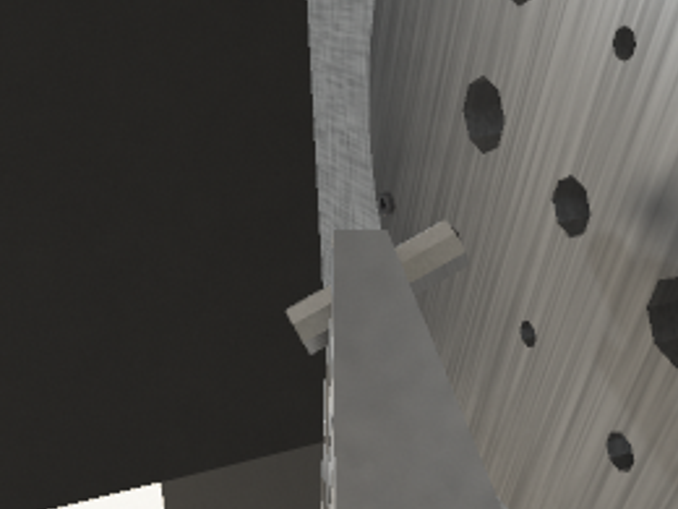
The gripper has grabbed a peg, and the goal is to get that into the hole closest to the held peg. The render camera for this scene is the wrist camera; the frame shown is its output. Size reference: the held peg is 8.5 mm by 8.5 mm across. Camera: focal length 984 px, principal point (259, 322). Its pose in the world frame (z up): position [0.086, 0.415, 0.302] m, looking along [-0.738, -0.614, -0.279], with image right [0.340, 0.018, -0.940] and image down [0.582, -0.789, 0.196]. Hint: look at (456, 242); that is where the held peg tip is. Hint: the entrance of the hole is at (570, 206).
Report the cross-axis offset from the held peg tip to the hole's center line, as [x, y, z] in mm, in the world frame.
[2.3, 4.5, 0.0]
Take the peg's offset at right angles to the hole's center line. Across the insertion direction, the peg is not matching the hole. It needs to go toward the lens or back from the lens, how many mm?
Toward the lens, 5 mm.
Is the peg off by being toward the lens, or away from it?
Away from the lens, 5 mm.
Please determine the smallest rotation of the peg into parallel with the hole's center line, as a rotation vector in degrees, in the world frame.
[-26, 3, 0]
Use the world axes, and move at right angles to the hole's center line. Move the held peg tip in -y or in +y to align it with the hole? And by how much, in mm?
+y, 5 mm
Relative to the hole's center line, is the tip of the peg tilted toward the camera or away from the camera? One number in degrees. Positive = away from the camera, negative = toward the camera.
-19.3
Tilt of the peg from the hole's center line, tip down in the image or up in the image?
up
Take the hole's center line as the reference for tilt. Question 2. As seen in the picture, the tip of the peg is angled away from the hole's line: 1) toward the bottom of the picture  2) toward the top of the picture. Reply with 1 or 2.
2
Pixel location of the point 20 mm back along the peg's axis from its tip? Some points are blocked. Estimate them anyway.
(351, 301)
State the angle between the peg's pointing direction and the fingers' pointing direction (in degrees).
72.8°
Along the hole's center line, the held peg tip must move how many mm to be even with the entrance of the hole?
20 mm
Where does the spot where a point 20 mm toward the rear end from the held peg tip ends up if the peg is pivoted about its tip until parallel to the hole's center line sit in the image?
(346, 264)
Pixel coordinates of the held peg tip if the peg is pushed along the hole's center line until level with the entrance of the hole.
(556, 222)
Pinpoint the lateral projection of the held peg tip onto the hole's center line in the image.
(467, 226)
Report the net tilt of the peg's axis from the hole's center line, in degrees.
26.6°
